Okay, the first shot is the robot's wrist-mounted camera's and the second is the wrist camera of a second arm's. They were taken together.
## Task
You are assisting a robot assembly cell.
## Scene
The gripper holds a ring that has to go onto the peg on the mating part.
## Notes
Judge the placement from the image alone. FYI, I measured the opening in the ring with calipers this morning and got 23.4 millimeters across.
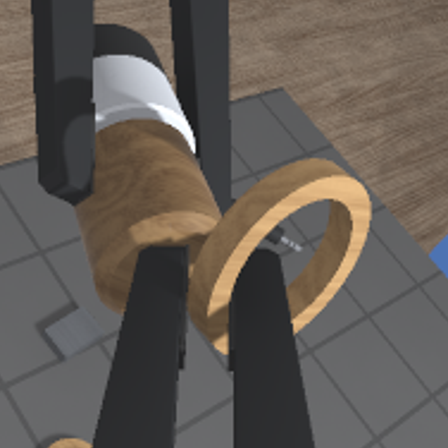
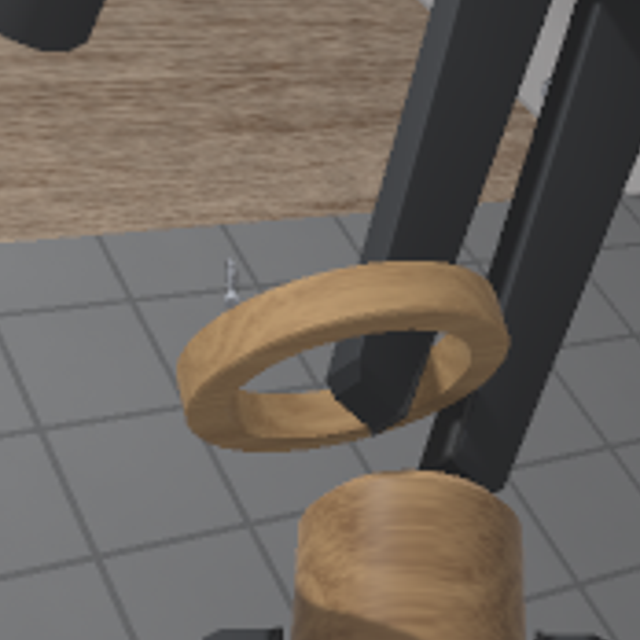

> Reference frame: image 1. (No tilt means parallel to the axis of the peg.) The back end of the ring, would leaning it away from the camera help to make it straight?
No
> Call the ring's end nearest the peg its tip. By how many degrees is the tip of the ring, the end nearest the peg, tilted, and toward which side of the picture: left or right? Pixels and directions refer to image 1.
19° to the left
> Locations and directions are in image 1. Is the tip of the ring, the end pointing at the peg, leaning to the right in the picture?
No
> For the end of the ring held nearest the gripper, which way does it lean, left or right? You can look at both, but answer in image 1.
right
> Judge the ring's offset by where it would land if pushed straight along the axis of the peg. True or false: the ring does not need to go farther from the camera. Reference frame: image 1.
False
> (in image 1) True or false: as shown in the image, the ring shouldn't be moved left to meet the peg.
False
